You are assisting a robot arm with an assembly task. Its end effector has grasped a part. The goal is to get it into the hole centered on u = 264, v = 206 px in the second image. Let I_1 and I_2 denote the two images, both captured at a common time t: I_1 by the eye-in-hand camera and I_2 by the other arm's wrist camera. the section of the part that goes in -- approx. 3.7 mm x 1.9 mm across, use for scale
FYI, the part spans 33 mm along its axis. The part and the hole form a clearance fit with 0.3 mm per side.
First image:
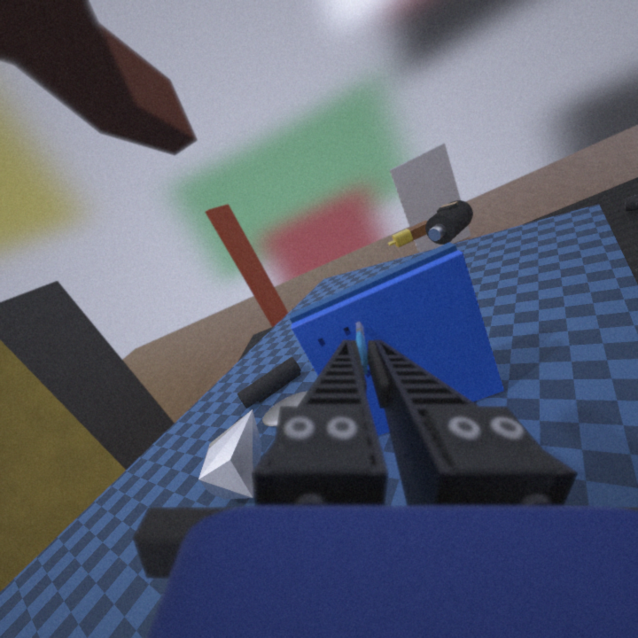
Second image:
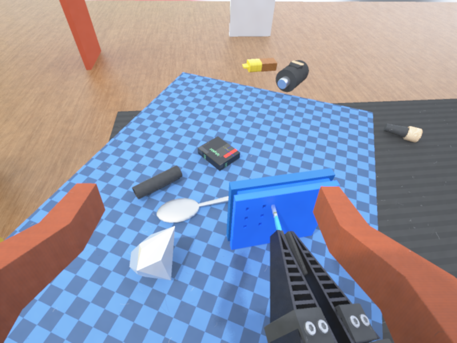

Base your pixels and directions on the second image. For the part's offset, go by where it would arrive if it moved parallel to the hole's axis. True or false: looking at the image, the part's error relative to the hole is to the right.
True
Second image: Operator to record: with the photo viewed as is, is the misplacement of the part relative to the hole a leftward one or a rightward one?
Rightward
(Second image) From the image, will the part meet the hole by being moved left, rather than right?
Yes
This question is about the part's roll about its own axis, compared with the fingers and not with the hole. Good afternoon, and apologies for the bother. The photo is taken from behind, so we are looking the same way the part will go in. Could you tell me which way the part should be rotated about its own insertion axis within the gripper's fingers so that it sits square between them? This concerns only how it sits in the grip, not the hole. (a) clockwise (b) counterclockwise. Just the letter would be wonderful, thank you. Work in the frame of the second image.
a
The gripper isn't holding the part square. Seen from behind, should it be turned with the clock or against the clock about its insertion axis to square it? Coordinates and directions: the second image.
It should be turned with the clock.
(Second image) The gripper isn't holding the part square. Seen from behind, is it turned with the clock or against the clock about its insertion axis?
It's turned against the clock.
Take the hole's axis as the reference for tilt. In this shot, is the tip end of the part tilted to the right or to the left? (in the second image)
It's tilted to the right.
